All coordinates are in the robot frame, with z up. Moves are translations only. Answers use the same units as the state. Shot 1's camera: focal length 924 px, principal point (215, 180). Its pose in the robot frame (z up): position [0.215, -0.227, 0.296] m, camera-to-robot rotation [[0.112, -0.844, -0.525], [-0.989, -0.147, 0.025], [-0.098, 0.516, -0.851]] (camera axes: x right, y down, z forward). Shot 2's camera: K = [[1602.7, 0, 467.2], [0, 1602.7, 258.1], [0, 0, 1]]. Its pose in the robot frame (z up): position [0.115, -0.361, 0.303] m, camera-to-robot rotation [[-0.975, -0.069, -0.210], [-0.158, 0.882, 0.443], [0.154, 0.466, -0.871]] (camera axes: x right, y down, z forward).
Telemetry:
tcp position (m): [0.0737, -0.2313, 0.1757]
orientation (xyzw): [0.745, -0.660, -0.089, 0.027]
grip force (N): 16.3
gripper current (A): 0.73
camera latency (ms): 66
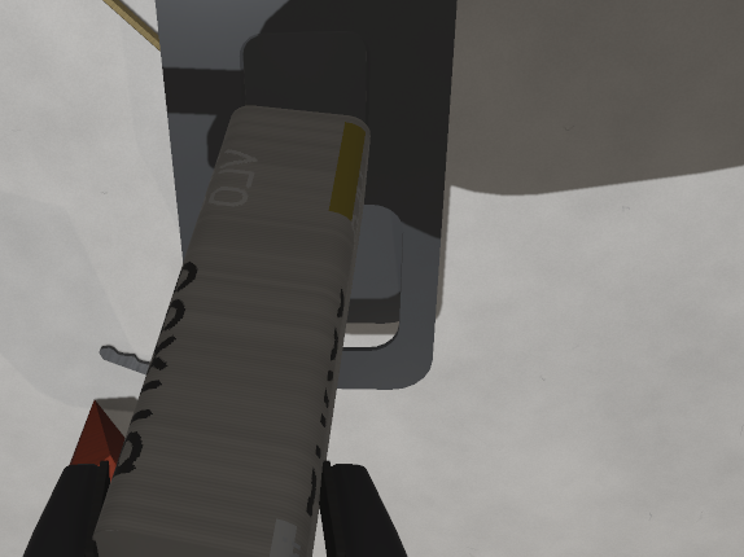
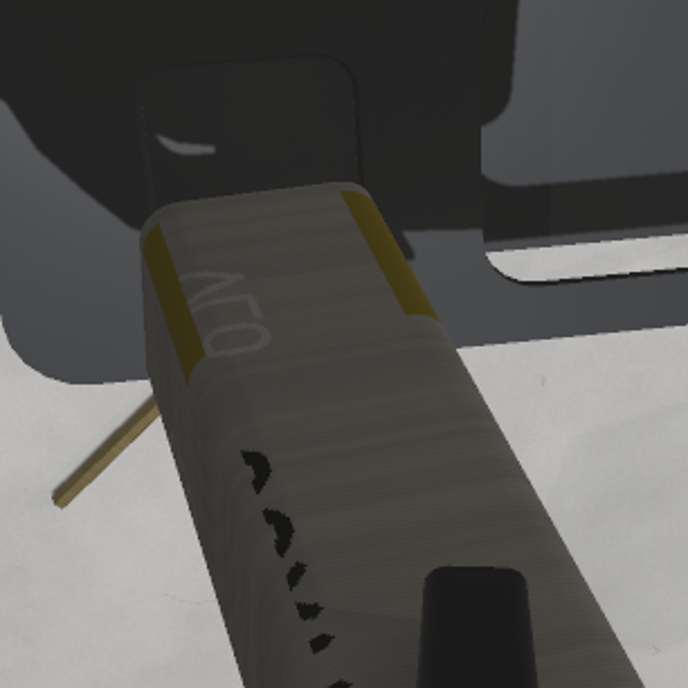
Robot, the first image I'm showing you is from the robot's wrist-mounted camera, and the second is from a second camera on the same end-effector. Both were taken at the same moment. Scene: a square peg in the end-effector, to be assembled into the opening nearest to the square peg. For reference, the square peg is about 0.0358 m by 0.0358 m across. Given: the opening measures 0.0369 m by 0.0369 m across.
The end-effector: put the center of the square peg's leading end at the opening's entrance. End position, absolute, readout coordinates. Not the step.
[0.0729, -0.2324, 0.1300]
